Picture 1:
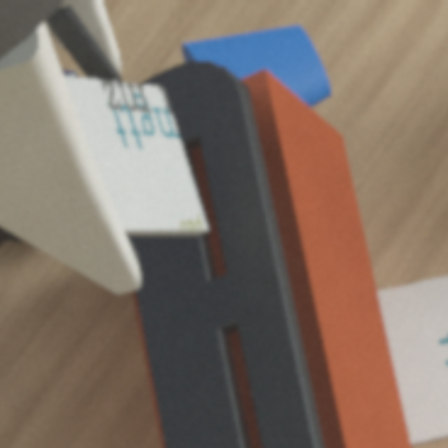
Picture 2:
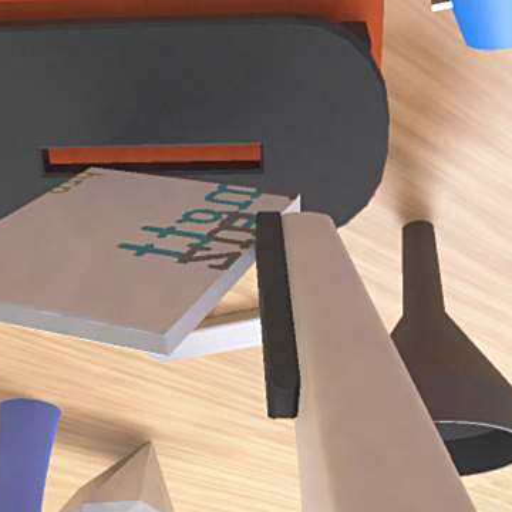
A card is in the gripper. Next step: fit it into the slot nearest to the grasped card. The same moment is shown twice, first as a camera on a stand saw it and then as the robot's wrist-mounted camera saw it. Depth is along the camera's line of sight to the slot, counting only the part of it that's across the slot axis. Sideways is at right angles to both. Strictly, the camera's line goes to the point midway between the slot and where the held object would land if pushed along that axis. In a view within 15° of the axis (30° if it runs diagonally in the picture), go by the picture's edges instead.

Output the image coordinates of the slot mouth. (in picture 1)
(203, 207)

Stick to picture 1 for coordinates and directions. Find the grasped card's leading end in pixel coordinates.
(181, 161)

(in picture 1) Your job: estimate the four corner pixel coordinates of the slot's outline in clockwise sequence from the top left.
(182, 142), (197, 136), (225, 272), (209, 279)

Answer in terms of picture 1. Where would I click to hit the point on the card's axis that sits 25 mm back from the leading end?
(103, 156)

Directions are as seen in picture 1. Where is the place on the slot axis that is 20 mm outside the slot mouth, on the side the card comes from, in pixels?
(143, 164)

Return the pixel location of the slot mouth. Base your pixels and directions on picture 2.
(149, 160)

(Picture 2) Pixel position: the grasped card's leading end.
(192, 189)

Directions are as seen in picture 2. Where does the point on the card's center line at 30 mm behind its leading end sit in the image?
(38, 306)

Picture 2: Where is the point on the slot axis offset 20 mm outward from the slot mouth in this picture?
(119, 240)

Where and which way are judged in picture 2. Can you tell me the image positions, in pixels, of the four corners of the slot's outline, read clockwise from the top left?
(39, 150), (259, 145), (260, 170), (43, 174)

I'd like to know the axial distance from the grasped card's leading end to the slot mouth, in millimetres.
7 mm

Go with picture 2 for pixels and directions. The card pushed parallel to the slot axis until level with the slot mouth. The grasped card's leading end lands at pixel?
(198, 164)

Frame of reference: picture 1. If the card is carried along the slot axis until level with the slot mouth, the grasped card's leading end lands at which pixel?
(200, 175)

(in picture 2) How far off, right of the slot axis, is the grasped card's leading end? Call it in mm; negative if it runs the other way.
5

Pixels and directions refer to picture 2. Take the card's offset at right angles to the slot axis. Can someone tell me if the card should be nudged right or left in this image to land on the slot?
It should be nudged left.

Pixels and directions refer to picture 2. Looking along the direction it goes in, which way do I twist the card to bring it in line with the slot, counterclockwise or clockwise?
Twist it 2° counterclockwise.

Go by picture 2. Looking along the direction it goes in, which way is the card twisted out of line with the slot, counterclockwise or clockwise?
It's twisted 2° clockwise out of line.

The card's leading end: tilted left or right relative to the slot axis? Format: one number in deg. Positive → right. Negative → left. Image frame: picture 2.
18

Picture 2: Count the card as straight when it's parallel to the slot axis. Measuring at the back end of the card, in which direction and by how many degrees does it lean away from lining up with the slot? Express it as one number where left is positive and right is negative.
+18°

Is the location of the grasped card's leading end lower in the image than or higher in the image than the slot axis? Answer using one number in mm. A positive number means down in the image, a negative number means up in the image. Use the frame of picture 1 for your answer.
-4
